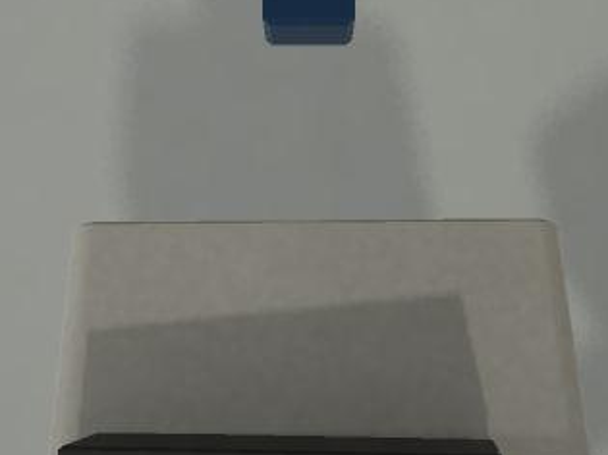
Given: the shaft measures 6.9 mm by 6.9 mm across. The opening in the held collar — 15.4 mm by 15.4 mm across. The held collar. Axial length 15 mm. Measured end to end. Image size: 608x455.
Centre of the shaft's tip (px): (308, 36)
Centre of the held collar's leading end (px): (312, 303)
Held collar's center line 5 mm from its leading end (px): (313, 370)
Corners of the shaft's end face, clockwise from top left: (270, 26), (347, 26), (345, 45), (272, 45)
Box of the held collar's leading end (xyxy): [69, 216, 561, 368]
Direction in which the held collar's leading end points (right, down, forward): [-0.01, -0.84, 0.55]
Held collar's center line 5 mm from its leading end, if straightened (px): (312, 373)
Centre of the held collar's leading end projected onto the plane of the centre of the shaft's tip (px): (312, 47)

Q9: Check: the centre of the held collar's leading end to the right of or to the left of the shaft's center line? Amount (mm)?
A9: 0 mm

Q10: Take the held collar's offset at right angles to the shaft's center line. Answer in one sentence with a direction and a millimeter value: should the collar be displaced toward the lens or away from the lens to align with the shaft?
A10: It should be displaced 3 mm toward the lens.

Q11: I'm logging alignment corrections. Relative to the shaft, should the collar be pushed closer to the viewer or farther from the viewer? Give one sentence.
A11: It should be pushed closer to the viewer.

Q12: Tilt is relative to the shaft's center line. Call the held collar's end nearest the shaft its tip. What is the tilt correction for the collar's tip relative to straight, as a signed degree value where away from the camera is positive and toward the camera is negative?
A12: -18°
